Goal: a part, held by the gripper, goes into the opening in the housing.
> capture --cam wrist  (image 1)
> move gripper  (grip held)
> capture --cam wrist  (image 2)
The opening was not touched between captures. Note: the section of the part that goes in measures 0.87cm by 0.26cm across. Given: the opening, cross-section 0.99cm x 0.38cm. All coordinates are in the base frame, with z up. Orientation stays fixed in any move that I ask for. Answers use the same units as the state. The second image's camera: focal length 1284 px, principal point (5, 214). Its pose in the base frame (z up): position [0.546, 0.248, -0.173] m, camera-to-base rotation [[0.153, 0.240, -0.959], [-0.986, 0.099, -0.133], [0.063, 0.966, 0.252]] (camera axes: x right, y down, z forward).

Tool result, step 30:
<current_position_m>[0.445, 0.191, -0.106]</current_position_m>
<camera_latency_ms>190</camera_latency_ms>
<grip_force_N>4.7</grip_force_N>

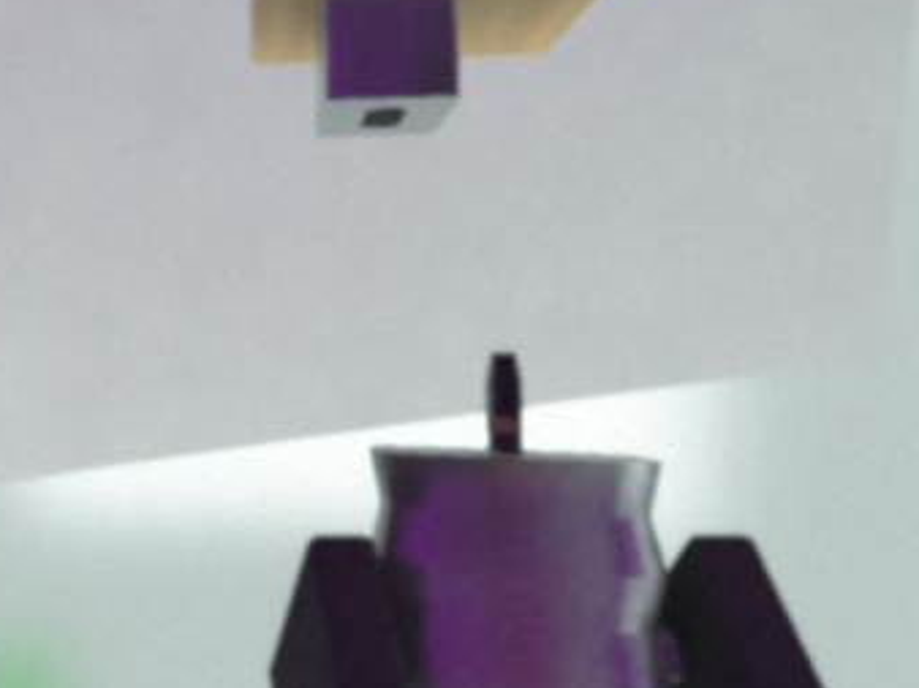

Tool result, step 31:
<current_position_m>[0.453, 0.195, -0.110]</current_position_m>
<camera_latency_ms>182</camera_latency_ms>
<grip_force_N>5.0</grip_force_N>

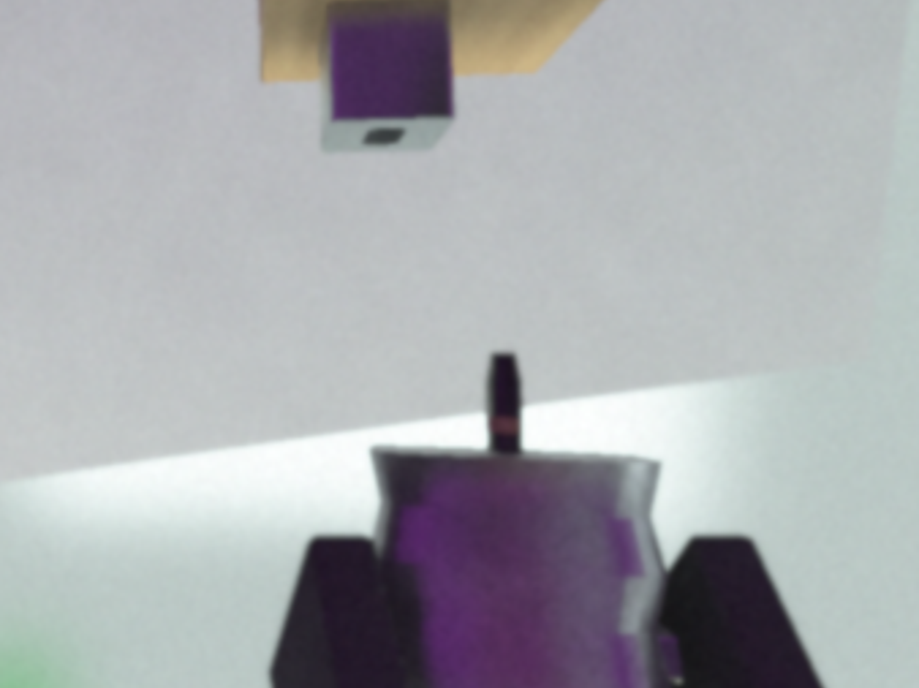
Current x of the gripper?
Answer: 0.453 m
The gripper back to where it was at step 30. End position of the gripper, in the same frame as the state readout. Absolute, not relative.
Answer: [0.445, 0.191, -0.106]
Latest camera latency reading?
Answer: 182 ms
